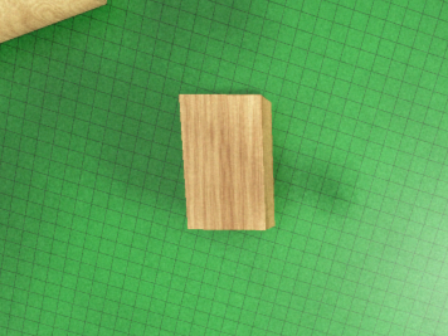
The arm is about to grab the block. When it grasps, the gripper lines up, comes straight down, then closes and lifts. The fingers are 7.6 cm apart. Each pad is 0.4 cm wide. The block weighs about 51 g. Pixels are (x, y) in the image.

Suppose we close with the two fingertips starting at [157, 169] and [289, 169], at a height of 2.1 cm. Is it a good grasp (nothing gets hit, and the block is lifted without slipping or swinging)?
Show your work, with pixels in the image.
Way in: clear.
The fingers overlap it by 0.5 cm from their tips.
Width at the pads: 4.4 cm
Once gripped, the pads press on it head-on.
Weight: about 51 g
Center of mass: [230, 164], 0.3 cm horizontally from the middle of where it's gripped
The pads can hold that.
Answer: Yes
